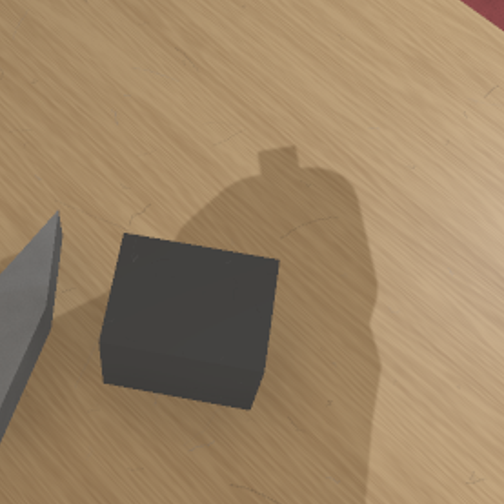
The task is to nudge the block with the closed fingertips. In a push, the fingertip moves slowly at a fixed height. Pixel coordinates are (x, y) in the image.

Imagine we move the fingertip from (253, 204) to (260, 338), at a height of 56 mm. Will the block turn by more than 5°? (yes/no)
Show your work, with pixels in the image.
In the image, it goes mostly down.
The center of mass is at (188, 323). Projected to the push's height, it's at (190, 305).
The push's line passes right of the center of mass.
Pushing down, right of the center of mass, turns it clockwise.
Answer: yes
